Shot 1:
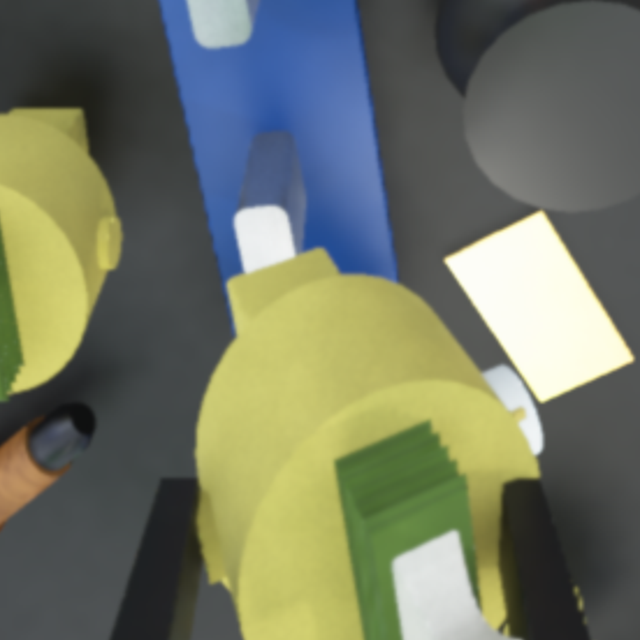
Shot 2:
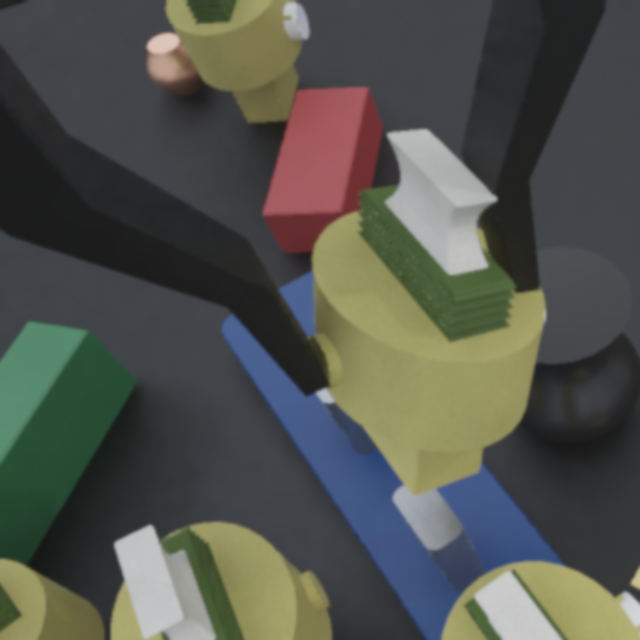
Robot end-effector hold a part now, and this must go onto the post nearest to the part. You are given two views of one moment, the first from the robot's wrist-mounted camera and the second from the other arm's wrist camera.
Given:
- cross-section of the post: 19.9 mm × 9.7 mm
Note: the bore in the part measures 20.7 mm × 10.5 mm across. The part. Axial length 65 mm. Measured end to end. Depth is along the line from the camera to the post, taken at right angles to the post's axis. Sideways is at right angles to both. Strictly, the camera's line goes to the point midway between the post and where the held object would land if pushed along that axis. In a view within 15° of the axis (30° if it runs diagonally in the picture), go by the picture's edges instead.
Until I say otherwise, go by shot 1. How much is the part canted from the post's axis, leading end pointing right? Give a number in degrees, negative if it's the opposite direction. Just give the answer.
-21
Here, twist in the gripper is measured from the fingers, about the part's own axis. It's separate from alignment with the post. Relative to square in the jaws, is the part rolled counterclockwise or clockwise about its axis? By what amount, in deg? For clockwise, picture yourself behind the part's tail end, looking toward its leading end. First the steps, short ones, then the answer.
Across its leading end, its midline runs from x=239, y=349 to x=335, y=314
Square in the fingers, that would run from x=239, y=343 to x=335, y=319
So it's rolled about 8° counterclockwise
So: Counterclockwise, 8°
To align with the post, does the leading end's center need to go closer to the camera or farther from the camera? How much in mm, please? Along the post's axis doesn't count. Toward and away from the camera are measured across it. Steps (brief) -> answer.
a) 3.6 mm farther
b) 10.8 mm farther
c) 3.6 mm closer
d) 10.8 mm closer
Shot 1: leading end at x=288, y=331, post at x=267, y=253
Shot 2: leading end at x=417, y=443, post at x=427, y=512
Let g be the gap along the axis, d the offset away from shot 1's camera, and s the offset to the right in shot 1
s ≈ 5.0 mm
In shot 1 it looks 11.4 mm out along the axis: 0.61 g + 0.79 d - 0.02 s = 11.4
In shot 2 it looks 14.0 mm out along the axis: 0.5 g - 0.85 d - 0.15 s = 14.0
Solving: g = 23.5 mm, d = -3.6 mm
So: a
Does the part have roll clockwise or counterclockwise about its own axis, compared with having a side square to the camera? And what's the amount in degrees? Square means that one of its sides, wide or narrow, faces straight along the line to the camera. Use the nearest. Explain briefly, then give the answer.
Across its leading end, its midline runs from x=239, y=349 to x=335, y=314
Square to the camera, that would run from x=243, y=358 to x=332, y=304
So it's rolled about 13° clockwise
So: Clockwise, 13°
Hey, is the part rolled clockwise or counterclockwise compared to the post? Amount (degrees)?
Clockwise, 1°
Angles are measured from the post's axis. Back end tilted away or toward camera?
toward
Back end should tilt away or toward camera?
away
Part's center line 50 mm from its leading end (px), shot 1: x=426, y=606
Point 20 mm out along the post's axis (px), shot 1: x=257, y=330
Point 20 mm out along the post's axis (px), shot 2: x=403, y=472
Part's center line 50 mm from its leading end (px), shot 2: x=434, y=244
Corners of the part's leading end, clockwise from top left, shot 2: x=353, y=414, x=421, y=394, x=481, y=472, x=413, y=497
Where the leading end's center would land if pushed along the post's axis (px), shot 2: x=443, y=492
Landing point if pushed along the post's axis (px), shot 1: x=296, y=239
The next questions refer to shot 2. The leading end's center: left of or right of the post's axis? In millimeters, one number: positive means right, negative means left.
5.5
